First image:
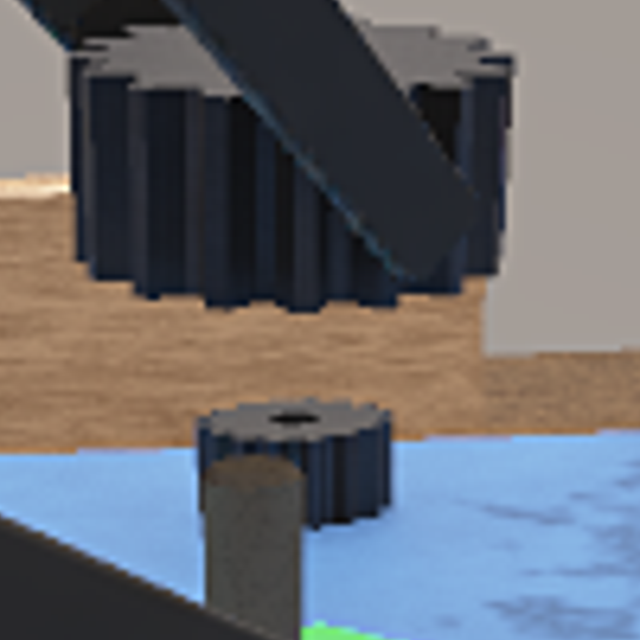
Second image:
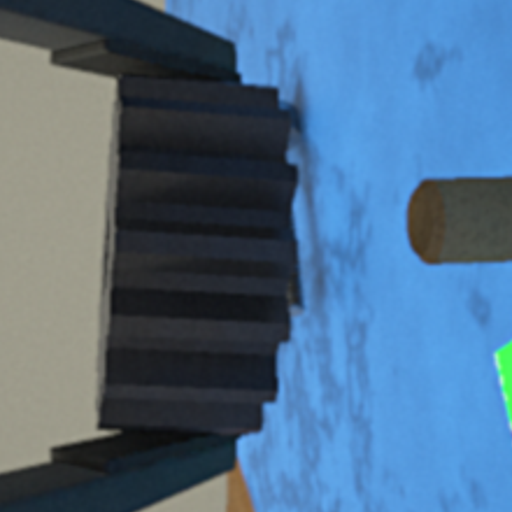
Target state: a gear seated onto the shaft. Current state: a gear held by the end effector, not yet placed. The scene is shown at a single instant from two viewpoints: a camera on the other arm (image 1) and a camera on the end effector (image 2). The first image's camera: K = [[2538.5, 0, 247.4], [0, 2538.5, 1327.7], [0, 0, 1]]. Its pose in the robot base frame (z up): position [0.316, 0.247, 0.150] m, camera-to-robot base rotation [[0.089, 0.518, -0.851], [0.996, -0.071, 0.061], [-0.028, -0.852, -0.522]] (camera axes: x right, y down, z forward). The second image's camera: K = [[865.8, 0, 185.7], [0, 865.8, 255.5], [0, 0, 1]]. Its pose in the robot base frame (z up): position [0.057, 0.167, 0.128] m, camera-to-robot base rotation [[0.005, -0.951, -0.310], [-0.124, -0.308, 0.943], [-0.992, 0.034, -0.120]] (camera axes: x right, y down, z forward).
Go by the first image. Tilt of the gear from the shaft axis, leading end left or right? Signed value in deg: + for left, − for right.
2

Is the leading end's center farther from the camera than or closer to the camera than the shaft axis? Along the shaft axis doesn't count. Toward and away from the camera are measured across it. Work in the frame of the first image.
farther

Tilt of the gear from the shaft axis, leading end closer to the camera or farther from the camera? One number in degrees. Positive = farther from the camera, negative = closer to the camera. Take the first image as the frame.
5

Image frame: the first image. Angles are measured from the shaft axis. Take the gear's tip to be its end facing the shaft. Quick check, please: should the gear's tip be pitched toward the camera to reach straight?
Yes

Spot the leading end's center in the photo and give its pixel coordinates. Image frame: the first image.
(288, 256)

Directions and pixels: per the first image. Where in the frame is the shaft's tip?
(251, 464)

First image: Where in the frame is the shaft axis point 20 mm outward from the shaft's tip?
(246, 272)

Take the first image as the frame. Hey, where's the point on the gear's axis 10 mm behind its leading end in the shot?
(289, 158)

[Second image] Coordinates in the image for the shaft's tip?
(418, 222)

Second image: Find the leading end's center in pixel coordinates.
(255, 260)

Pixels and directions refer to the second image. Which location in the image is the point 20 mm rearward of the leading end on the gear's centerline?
(107, 251)

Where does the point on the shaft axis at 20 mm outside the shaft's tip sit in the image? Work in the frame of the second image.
(268, 226)

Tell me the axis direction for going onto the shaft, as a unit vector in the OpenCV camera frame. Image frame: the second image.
[0.99, -0.03, 0.12]

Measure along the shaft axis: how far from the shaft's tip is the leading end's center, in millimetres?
20 mm

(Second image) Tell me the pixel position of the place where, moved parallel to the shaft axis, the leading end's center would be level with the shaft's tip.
(400, 255)

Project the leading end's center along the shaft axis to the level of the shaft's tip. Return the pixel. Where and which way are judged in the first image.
(292, 450)

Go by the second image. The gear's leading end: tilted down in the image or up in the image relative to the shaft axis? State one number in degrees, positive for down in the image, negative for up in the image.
5

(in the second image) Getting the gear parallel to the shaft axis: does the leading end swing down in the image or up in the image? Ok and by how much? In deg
up, 5°

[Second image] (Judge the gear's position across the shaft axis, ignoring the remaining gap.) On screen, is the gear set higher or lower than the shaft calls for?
lower

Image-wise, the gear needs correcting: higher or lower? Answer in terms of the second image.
Higher
